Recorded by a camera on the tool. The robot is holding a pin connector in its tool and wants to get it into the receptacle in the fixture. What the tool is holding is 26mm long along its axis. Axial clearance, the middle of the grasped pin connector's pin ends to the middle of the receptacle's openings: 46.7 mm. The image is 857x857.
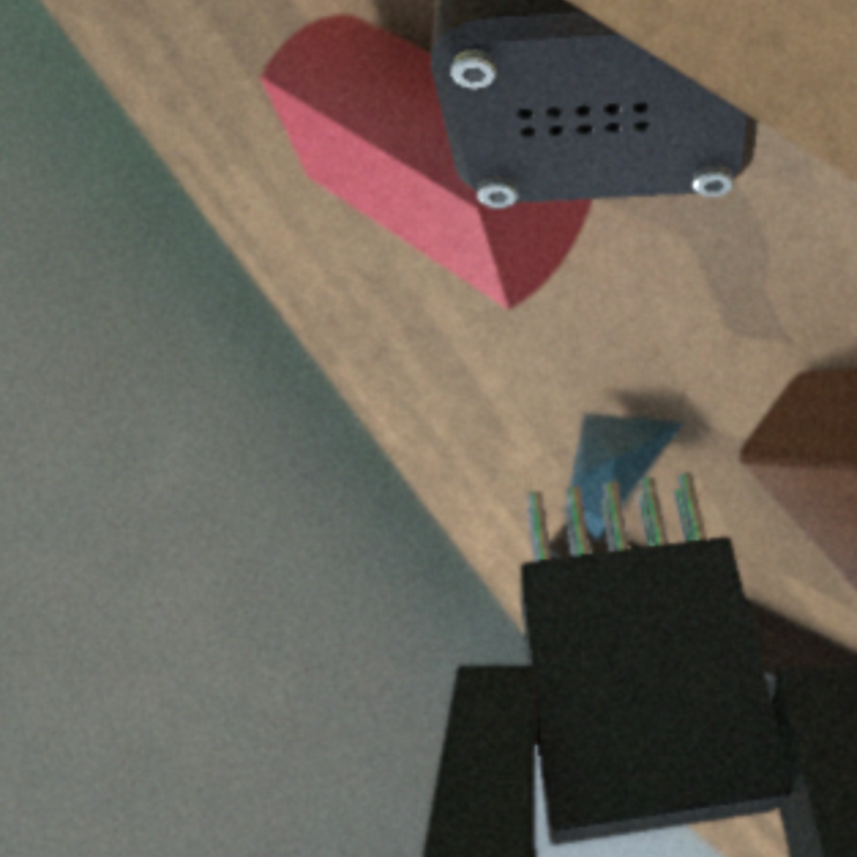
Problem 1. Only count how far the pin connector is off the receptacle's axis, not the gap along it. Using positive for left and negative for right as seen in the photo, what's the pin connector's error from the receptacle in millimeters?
-1.1 mm
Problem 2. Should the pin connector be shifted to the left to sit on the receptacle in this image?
Yes
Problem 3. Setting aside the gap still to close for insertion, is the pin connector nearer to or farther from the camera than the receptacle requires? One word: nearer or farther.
nearer
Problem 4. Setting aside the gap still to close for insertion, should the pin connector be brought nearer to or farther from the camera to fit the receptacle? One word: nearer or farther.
farther
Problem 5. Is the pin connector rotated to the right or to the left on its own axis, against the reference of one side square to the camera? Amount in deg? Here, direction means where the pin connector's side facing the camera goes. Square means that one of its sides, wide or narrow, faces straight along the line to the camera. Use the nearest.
Right, 8.1°
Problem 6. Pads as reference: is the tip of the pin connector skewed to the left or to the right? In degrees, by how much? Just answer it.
Left, 7.7°
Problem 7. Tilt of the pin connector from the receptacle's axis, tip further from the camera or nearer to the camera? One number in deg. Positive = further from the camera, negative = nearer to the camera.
0.8
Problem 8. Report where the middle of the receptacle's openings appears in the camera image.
x=584, y=120
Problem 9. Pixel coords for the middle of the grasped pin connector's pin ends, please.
x=609, y=492
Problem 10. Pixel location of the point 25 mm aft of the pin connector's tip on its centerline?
x=665, y=803
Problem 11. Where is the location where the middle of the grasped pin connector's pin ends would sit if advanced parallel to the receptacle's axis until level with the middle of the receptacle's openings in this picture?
x=593, y=112
